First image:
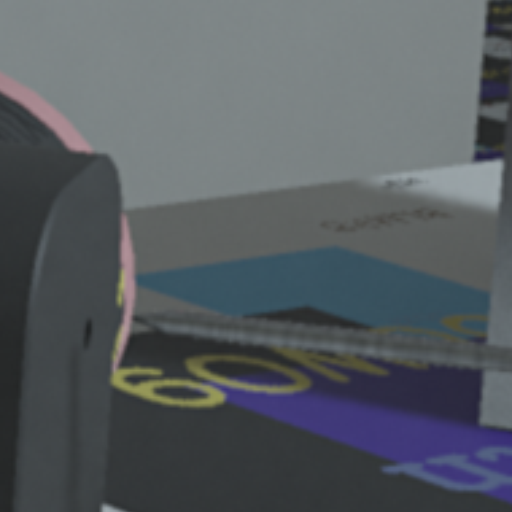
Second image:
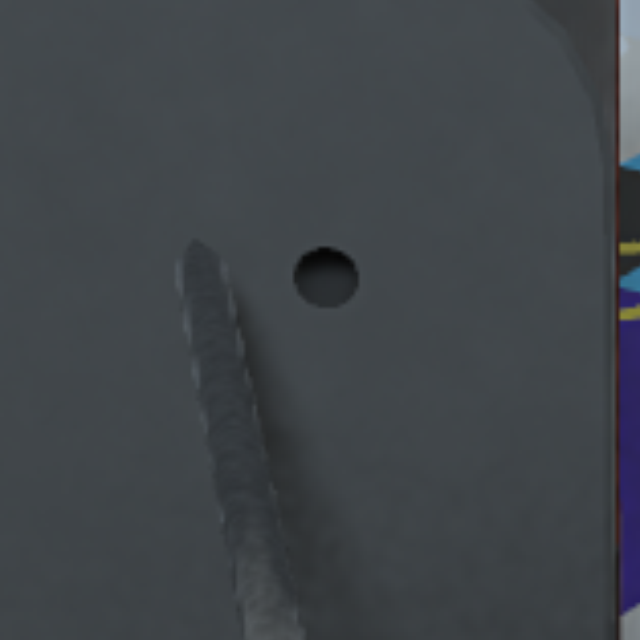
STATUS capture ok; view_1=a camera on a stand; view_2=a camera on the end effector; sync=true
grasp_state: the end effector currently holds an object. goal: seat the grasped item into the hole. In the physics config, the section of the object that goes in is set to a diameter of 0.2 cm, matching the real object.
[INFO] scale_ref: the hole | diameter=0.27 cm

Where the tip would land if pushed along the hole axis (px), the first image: (77, 310)
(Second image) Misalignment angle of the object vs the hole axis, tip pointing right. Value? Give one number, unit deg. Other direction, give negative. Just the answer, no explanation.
-9
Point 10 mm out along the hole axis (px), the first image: (212, 352)
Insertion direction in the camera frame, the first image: [-0.93, -0.10, 0.35]
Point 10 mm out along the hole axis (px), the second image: (309, 373)
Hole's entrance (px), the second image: (326, 277)
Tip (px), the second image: (195, 243)
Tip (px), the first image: (131, 317)
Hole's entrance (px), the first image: (87, 335)
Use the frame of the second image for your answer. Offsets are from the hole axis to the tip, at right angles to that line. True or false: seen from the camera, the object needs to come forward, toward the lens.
False
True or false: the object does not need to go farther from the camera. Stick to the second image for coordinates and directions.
False
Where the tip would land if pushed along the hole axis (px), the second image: (205, 205)
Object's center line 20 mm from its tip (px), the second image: (237, 455)
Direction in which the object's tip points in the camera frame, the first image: [-0.98, -0.09, 0.19]
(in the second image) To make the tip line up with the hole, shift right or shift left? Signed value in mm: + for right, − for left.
5.3
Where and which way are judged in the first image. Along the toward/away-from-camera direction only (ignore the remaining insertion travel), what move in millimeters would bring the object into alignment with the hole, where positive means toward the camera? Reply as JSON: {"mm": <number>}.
{"mm": -5.4}
